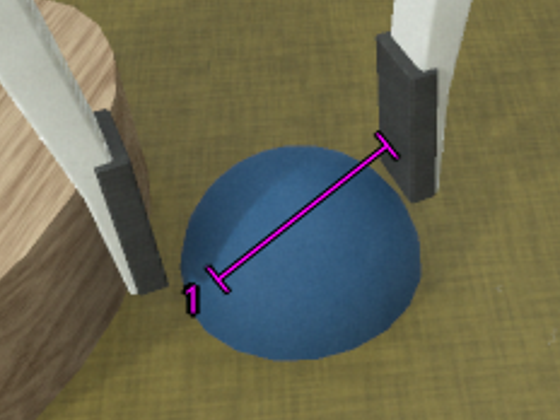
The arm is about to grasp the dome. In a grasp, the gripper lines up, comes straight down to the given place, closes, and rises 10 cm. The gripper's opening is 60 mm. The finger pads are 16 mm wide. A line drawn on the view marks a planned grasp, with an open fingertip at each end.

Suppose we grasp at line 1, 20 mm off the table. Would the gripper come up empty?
Yes.
